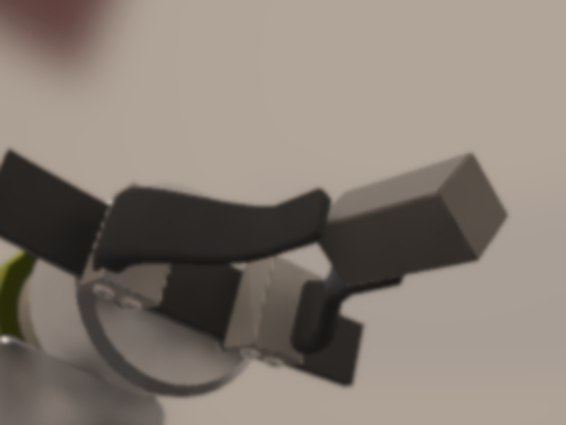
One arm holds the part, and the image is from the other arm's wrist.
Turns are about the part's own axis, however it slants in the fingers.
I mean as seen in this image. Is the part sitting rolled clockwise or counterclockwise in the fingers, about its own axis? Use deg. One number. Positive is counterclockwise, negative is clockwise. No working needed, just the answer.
-31
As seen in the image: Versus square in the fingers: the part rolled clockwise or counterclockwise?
clockwise
